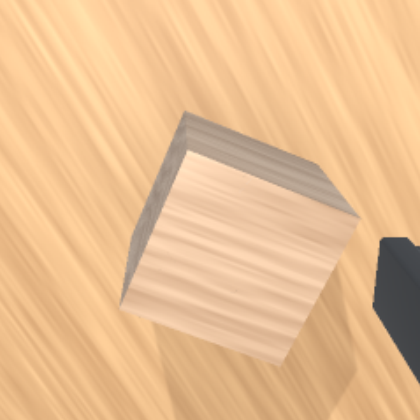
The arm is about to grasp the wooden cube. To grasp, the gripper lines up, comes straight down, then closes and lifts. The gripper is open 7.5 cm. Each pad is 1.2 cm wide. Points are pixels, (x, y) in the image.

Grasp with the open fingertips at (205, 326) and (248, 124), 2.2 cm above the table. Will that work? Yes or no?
Yes
